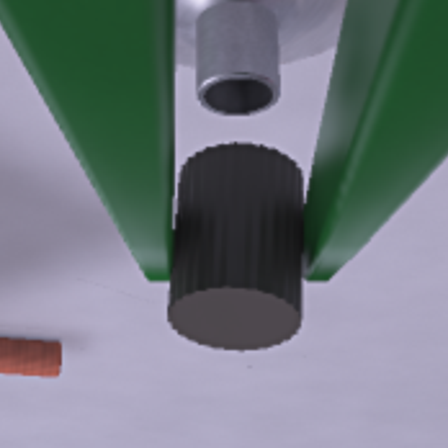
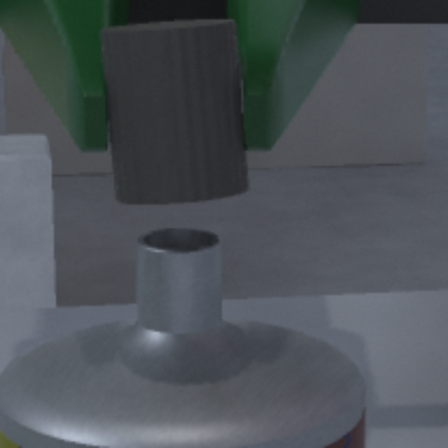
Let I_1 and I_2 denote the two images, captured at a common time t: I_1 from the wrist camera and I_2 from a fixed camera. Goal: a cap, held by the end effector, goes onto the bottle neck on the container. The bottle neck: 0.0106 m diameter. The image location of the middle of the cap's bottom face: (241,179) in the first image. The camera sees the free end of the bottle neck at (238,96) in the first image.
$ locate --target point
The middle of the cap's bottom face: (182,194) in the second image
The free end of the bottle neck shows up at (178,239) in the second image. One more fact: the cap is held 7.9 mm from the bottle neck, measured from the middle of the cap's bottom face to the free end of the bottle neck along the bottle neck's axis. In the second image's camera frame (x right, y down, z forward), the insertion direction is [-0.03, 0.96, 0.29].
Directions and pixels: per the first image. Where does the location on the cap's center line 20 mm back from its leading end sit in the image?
(234,316)
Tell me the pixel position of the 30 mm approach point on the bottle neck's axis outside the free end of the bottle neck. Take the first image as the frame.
(244,320)
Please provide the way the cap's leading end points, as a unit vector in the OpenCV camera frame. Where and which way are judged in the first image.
[0.07, -0.85, 0.53]
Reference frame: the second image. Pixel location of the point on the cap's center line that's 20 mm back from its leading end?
(168,30)
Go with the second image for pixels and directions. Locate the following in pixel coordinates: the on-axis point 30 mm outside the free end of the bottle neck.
(175,3)
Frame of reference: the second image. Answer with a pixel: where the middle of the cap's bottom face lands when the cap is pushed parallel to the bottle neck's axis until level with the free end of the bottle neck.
(183,256)
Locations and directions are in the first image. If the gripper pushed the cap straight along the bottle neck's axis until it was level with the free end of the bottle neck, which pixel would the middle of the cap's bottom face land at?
(239,126)
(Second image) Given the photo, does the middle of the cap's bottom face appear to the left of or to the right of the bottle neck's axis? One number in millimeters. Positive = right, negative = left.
1
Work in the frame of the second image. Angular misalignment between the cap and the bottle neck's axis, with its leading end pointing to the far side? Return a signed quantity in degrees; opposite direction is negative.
-8
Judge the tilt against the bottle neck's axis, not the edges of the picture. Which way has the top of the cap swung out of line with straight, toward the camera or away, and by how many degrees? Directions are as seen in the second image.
Away from the camera, 8°
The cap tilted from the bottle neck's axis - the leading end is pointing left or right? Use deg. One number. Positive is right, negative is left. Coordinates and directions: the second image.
4
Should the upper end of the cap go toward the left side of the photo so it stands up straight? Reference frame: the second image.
No
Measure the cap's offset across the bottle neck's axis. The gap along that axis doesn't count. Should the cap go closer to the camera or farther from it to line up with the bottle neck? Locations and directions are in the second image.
Farther
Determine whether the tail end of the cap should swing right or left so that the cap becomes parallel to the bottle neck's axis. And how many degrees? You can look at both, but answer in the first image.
right, 4°
